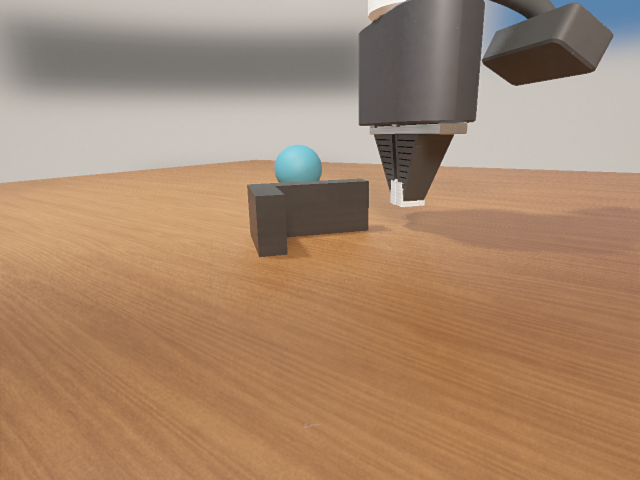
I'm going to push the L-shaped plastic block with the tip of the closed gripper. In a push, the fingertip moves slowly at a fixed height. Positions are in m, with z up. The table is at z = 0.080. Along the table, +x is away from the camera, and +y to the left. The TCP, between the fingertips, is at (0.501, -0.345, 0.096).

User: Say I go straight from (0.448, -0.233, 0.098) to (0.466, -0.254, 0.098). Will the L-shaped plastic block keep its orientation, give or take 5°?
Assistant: Yes
